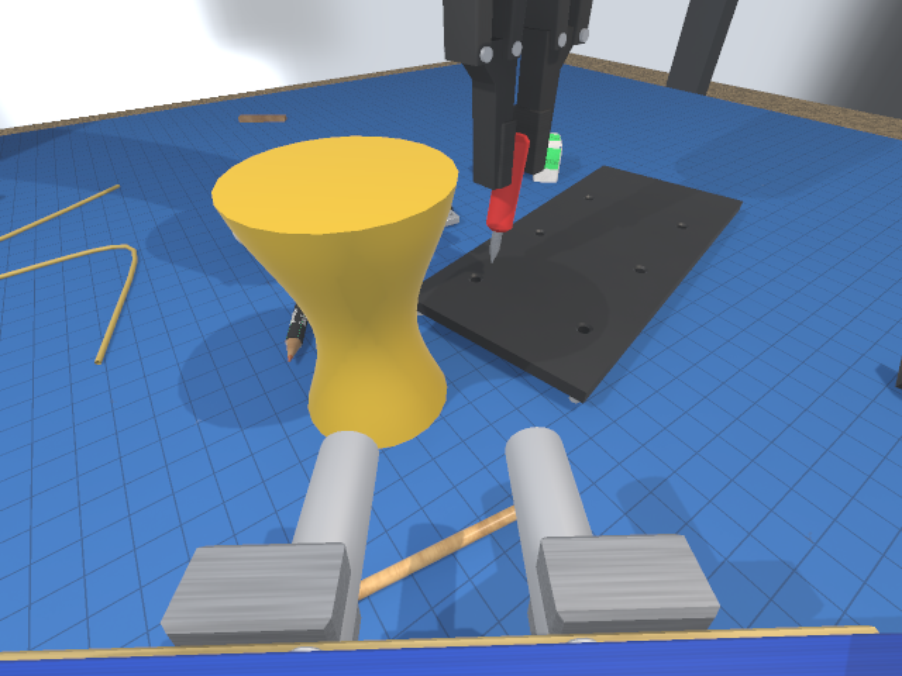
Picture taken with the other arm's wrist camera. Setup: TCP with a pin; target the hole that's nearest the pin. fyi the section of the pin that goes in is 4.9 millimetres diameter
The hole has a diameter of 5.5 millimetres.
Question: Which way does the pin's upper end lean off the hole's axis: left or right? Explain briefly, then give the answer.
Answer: Bottom at (491, 262)
50 mm back along its center line: (511, 161)
If it were straight, that would be at (497, 164)
The difference has a component of 13.7 px right
At about 2.27 px/mm, that's 13.7 / 2.27 = 6.0 mm
Its upper end leans asin(6.0 / 50) = 7° that way, so its bottom points left
Answer: Right
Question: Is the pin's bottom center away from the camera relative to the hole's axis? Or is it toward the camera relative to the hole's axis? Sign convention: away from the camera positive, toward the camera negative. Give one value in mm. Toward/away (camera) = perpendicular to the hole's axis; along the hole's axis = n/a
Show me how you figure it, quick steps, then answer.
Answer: Bottom at (491, 262), hole at (475, 277)
Gap along the axis ≈ 8.4 mm
Pushed straight in, it lands at (490, 276)
Its miss has a component of 2.0 px away from the camera
Scale that way ≈ 1.08 px/mm
Offset = 2.0 / 1.08 = 1.9 mm
Answer: 1.9
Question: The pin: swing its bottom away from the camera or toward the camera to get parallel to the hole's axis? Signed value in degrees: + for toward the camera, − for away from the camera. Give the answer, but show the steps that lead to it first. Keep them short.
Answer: If it were straight, the pin would be seen about 58° from end-on
It's seen about 66° from end-on
Its upper end leans 66 - 58 = 8° away from the camera, so its bottom points toward the camera
Answer: -8
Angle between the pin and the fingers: 11°
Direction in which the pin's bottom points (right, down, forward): [-0.12, 0.81, 0.57]
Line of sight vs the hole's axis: 56°
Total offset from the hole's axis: 8.0 mm
